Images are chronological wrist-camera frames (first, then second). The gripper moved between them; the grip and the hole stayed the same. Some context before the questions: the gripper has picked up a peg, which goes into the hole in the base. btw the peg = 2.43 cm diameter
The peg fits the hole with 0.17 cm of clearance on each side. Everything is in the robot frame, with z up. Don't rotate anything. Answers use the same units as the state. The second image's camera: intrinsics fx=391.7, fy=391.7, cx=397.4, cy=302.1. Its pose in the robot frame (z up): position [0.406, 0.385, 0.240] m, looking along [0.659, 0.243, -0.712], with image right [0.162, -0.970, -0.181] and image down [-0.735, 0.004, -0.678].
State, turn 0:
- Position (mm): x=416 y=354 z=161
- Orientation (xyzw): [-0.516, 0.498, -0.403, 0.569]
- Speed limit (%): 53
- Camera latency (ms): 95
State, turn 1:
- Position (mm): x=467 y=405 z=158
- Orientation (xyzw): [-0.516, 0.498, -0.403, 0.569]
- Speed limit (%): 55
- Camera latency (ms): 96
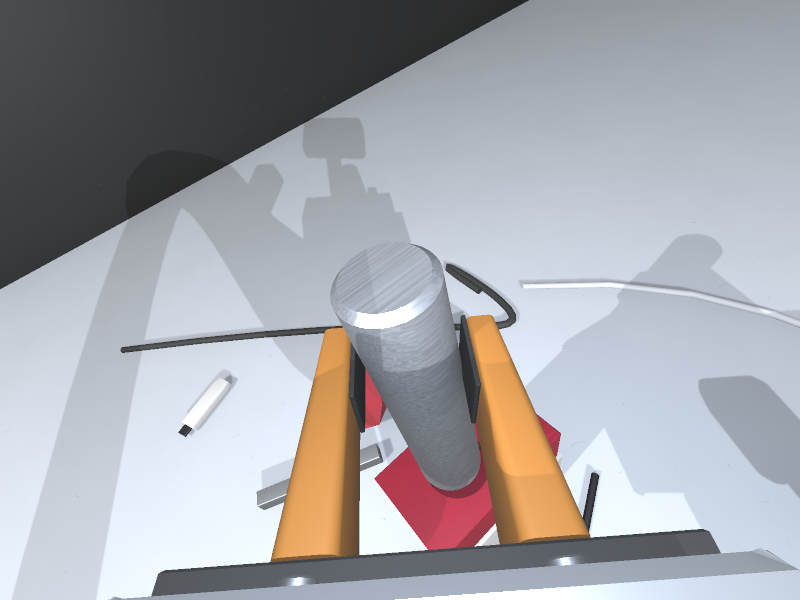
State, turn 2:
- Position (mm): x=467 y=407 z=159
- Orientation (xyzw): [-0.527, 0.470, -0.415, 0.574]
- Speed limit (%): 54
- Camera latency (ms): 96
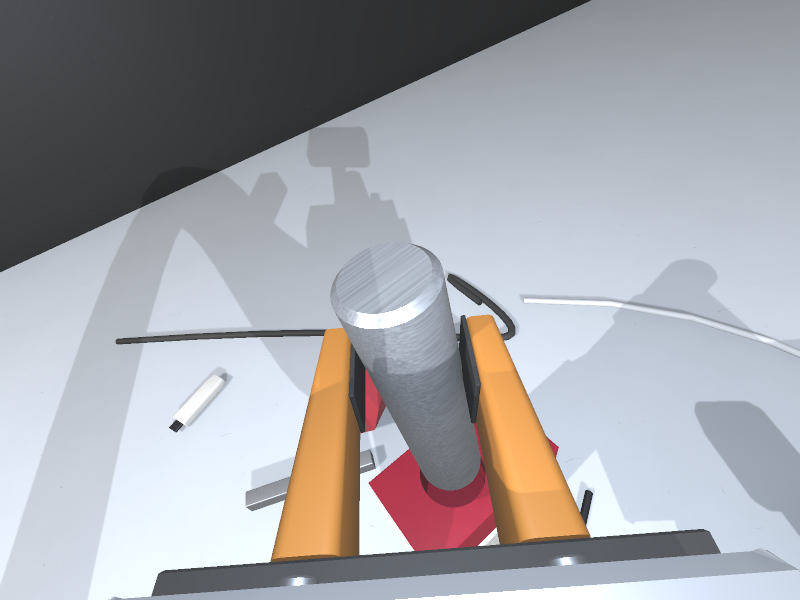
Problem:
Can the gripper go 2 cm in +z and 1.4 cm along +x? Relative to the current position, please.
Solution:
x=14 y=0 z=20

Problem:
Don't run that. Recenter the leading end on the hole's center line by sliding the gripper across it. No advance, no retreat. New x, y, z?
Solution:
x=467 y=407 z=159

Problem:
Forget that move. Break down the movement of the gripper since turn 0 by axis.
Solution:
x=51 y=53 z=-2
